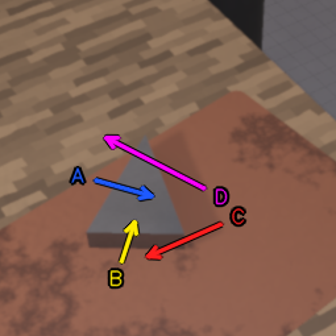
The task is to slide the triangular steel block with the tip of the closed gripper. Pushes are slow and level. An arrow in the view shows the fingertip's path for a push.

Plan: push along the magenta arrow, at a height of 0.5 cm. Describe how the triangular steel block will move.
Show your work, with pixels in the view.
The push goes from [204, 188] to [106, 137].
In the view, it goes mostly left.
The center of mass is at [139, 206].
The push's line passes above the center of mass.
Pushing left, above the center of mass, turns it counterclockwise.
Answer: It slides, and turns counterclockwise by about 20° (seen from above).
